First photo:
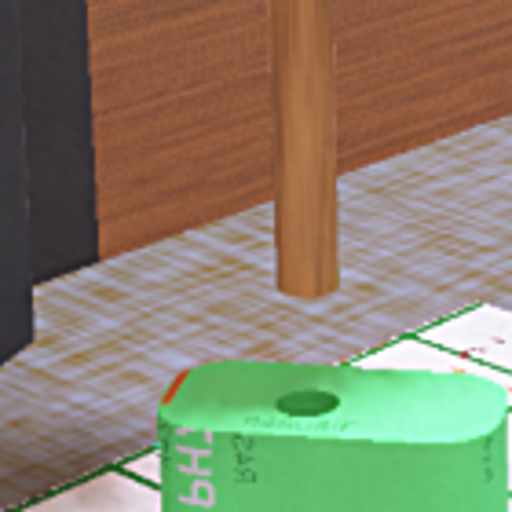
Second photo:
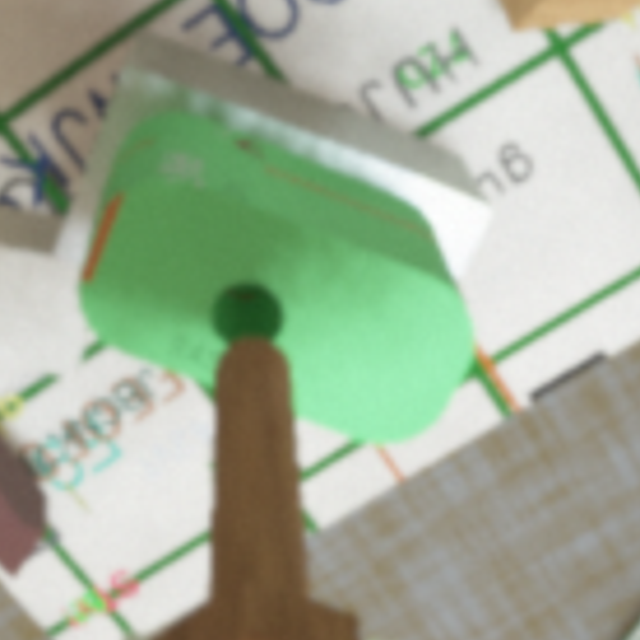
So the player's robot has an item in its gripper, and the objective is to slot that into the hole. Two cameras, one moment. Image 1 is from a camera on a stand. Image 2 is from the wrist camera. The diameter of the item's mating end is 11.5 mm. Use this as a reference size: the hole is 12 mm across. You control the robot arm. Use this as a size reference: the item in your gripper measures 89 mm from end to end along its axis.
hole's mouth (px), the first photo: (307, 403)
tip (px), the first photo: (308, 285)
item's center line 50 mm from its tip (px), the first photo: (300, 22)
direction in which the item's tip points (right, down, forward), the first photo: [0.00, 0.96, 0.27]
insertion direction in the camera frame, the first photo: [0.00, 0.96, 0.27]
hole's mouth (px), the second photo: (247, 317)
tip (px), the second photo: (253, 374)
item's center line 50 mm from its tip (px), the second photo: (257, 540)
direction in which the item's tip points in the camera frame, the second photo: [0.03, -0.55, 0.83]
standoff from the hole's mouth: 23.3 mm
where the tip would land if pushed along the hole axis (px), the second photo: (251, 317)
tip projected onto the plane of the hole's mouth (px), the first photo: (311, 403)
